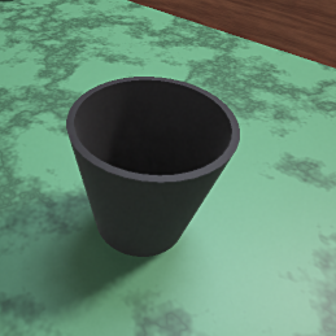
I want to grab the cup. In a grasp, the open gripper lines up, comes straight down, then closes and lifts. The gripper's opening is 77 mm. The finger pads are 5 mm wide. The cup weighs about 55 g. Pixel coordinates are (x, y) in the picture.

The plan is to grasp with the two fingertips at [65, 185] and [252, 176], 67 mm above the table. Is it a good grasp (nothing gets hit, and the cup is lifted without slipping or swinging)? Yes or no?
No
